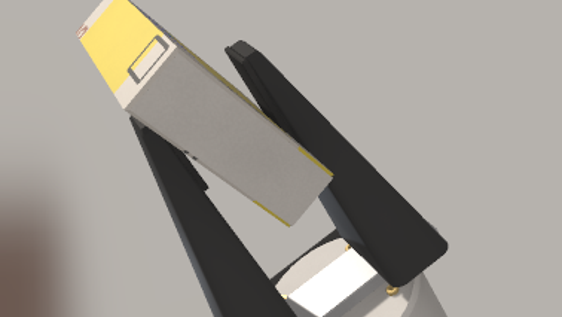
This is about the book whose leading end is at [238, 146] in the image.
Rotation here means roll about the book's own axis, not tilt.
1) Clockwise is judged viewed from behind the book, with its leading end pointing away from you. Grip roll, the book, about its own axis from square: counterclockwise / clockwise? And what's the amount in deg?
16.8° clockwise
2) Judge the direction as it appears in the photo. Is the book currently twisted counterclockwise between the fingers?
Yes
